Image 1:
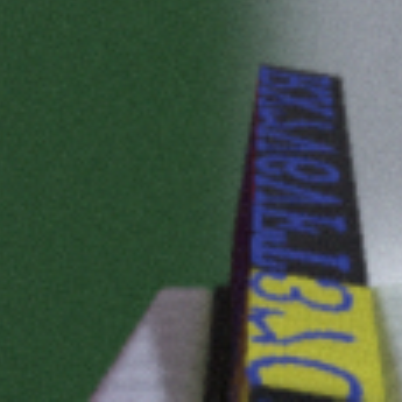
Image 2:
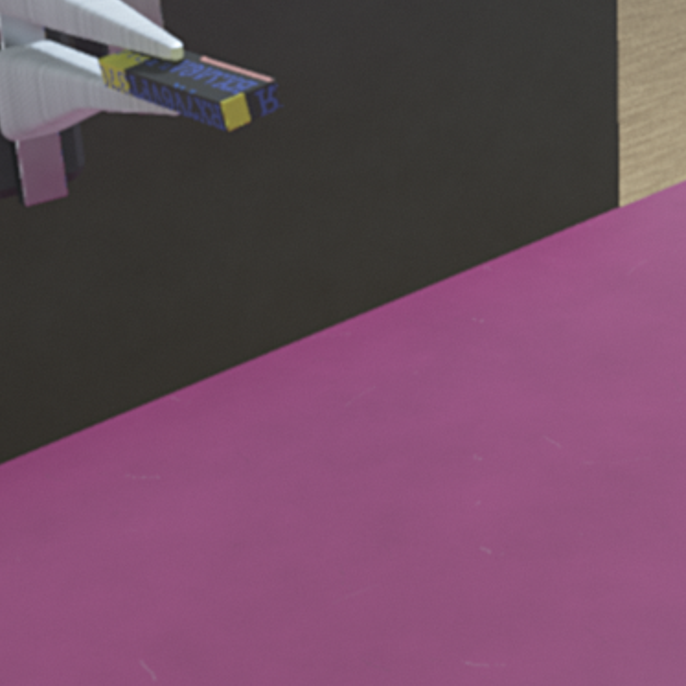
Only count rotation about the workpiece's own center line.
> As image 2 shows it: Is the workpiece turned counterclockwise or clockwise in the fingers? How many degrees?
Counterclockwise, 10 deg
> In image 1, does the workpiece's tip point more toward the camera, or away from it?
Away
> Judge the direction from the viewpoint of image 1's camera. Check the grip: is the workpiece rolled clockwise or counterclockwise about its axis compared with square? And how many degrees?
Clockwise, 10 deg
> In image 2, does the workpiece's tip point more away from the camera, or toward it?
Toward
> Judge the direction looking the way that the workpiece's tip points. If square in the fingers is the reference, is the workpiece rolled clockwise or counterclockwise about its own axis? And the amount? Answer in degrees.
Clockwise, 10 deg
